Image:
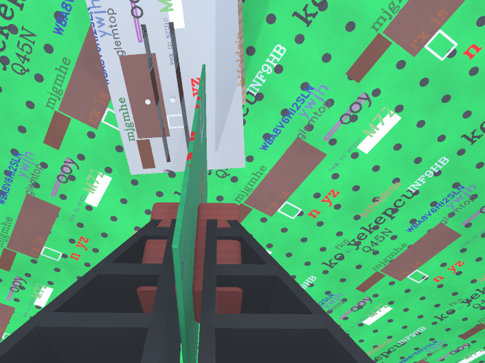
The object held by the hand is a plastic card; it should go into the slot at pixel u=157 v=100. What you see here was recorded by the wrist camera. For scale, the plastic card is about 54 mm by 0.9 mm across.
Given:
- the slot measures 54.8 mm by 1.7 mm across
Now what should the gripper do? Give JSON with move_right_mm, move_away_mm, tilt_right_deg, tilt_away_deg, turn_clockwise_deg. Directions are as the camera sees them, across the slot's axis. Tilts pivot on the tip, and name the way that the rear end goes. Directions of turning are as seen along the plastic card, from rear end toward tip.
{"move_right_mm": -20.6, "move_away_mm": -4.6, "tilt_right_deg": 0, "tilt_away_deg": 0, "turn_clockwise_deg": -5}
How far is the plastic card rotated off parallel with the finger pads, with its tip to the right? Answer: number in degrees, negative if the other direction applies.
0
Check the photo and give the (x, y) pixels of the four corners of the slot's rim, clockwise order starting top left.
[141, 26], [145, 26], [170, 160], [166, 160]
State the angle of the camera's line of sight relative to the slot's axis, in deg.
23
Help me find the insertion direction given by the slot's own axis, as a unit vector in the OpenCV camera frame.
[0.00, -0.57, 0.82]
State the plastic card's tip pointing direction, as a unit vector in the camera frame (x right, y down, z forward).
[0.00, -0.57, 0.82]
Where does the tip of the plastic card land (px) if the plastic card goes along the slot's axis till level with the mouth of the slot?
[206, 124]
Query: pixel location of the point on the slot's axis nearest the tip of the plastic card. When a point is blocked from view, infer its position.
[152, 111]
